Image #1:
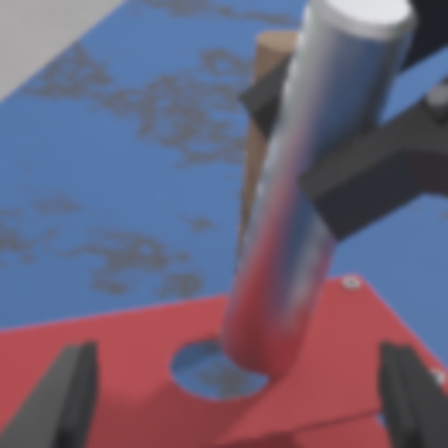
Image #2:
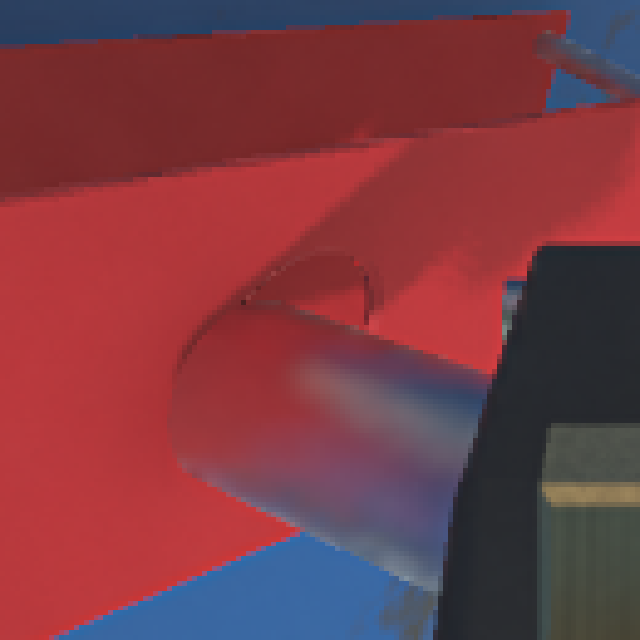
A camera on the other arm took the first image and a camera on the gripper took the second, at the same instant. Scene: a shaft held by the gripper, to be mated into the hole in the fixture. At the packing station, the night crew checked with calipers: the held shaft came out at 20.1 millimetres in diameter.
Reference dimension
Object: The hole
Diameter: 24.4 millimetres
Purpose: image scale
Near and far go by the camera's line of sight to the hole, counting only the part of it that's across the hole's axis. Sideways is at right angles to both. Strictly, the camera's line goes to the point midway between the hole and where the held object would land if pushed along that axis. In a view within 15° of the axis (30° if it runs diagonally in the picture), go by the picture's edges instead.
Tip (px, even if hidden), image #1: (257, 347)
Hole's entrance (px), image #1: (219, 364)
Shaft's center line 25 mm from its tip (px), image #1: (280, 275)
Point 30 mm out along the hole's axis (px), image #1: (228, 255)
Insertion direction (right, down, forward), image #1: [-0.08, 0.89, 0.45]
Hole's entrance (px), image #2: (296, 350)
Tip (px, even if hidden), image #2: (235, 386)
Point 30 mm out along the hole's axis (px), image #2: (465, 482)
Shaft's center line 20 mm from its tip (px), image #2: (351, 433)
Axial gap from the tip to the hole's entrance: 2 mm
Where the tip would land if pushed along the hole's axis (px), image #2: (224, 376)
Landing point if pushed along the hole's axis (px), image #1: (257, 355)

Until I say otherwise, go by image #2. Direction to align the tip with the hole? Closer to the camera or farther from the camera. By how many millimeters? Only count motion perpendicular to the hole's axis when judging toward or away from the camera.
7 mm farther

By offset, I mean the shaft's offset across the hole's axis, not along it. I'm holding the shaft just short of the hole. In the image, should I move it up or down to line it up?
up

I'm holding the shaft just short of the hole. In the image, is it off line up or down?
down

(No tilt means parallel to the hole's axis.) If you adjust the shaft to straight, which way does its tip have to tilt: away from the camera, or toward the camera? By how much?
Toward the camera, 10 degrees

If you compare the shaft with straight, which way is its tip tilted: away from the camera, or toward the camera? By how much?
Away from the camera, 10 degrees

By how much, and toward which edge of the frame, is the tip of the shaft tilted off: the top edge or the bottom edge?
11° toward the bottom edge

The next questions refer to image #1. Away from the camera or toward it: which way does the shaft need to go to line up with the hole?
toward

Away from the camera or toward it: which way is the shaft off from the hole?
away

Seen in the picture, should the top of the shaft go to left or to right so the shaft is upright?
left
